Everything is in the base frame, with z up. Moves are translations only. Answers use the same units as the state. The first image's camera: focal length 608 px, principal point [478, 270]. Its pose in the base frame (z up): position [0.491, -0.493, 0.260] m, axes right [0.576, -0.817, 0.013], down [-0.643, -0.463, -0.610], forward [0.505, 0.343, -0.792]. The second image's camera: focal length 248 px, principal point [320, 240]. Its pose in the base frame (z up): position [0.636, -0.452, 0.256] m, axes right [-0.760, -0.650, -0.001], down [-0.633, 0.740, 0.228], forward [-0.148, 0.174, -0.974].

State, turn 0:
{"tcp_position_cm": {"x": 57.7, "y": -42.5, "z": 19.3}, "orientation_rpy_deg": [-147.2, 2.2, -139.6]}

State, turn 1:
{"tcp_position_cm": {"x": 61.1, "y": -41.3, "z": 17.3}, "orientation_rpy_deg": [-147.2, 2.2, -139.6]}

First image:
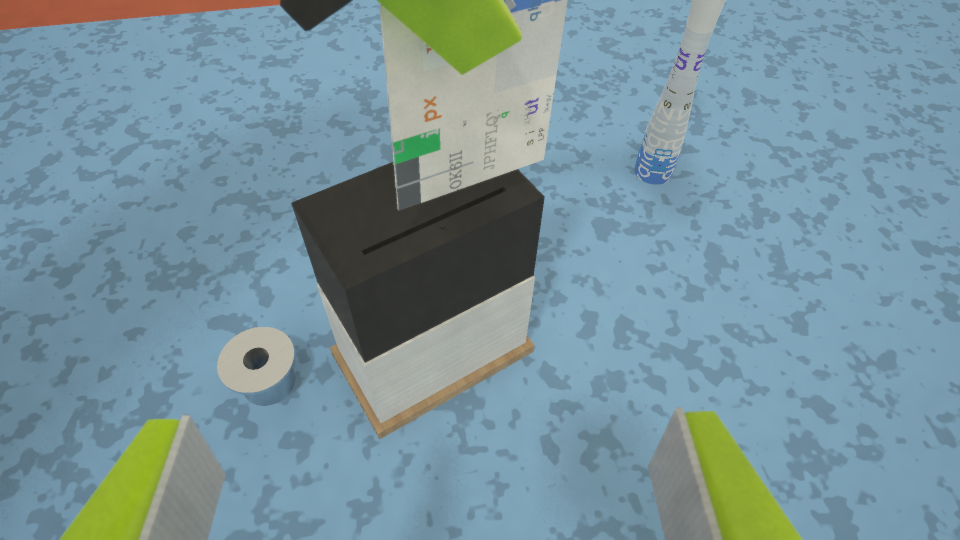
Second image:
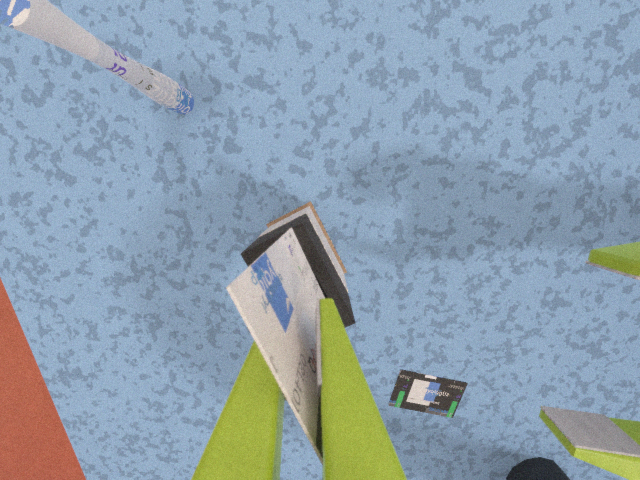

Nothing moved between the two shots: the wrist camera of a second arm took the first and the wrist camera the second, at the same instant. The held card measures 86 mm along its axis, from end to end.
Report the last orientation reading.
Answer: [-147.2, 2.2, -139.6]
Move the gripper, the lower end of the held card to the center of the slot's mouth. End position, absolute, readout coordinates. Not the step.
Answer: {"x": 60.0, "y": -40.6, "z": 16.1}
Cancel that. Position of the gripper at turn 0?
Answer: {"x": 57.7, "y": -42.5, "z": 19.3}
